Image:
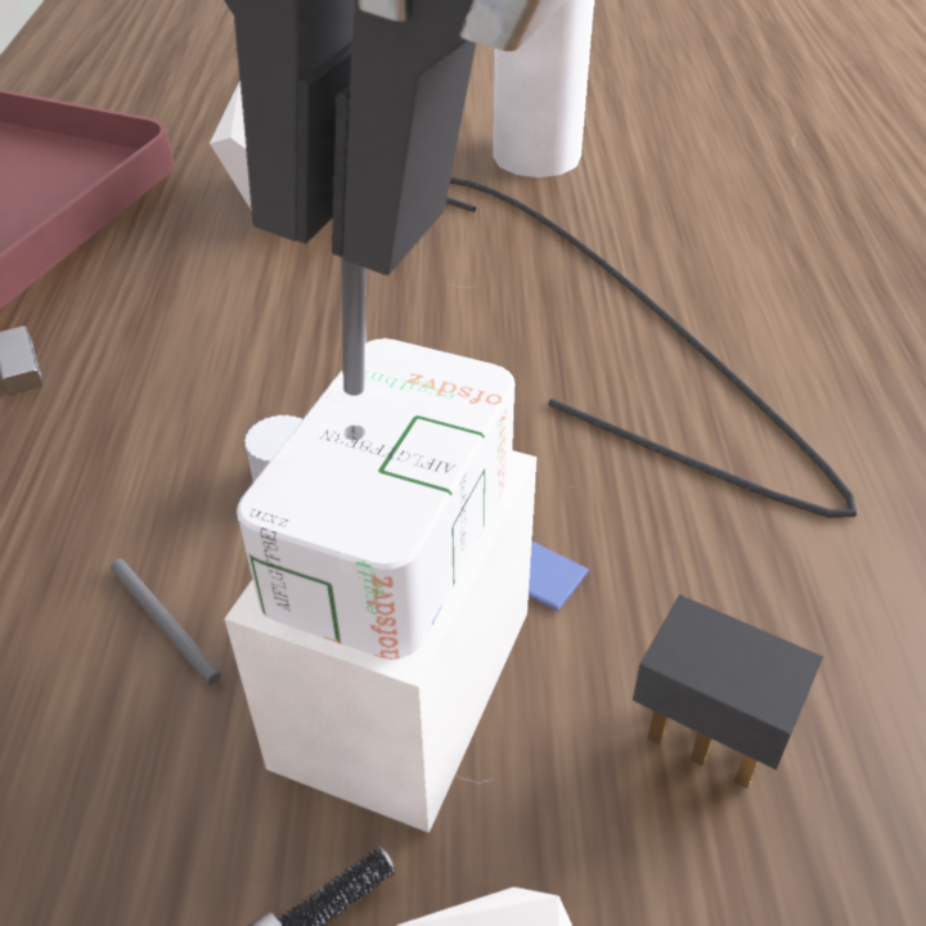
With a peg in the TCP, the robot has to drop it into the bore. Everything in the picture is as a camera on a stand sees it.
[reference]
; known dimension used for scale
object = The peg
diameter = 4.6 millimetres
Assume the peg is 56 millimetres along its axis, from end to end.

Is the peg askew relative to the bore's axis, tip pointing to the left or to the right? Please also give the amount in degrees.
left, 4 deg

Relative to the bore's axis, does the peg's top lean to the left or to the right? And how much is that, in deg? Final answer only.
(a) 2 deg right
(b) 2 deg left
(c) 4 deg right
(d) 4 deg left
c

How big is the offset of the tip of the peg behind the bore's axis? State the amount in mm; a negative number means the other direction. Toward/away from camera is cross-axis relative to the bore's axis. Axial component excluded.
0.6

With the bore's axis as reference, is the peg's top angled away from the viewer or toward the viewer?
toward

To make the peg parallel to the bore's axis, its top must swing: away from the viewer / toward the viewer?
away
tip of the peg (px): (353, 388)
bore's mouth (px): (354, 432)
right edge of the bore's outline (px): (365, 431)
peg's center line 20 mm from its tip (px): (353, 318)
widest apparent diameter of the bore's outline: 23 px
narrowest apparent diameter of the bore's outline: 16 px
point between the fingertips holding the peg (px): (351, 217)
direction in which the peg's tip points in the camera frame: [-0.09, 0.62, 0.78]
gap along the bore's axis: 11.5 mm
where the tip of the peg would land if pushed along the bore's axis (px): (358, 430)
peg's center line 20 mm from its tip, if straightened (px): (345, 309)
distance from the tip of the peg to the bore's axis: 1.1 mm
